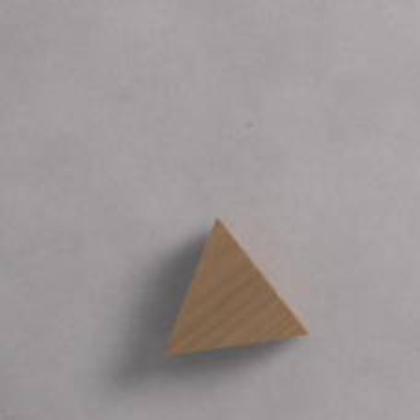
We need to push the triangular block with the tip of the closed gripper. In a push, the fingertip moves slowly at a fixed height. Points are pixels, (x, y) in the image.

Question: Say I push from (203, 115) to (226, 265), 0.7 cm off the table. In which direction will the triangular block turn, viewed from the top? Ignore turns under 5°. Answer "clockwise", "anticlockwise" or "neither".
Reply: neither
